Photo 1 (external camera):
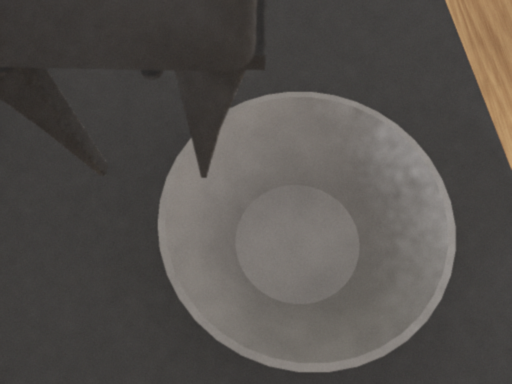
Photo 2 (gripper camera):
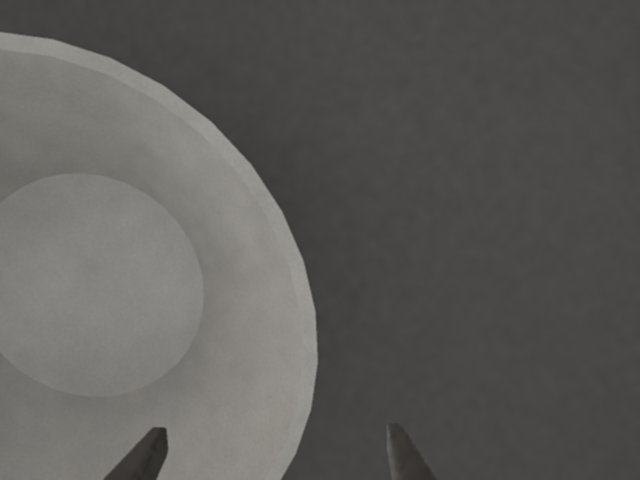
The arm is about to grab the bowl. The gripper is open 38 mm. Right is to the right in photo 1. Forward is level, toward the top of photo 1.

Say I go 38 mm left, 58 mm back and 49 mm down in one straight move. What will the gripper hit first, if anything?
Nothing
